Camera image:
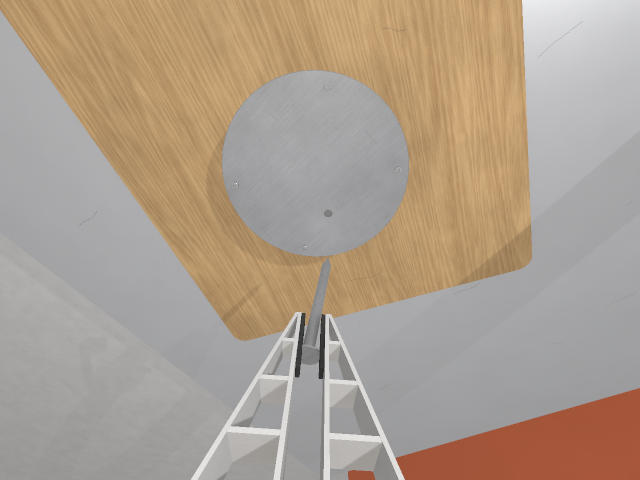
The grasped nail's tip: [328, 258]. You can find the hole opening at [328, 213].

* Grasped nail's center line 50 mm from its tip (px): [315, 315]
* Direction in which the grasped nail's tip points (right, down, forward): [0.15, -0.51, 0.85]
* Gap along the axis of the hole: 43.0 mm
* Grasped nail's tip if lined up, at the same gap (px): [327, 240]

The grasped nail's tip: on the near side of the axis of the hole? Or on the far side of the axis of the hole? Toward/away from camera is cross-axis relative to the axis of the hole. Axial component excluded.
Far side

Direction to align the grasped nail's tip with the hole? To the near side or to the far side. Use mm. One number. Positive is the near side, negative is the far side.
13.0

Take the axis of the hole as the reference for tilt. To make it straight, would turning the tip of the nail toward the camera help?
No

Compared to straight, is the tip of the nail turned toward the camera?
Yes

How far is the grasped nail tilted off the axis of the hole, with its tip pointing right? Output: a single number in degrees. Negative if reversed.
7
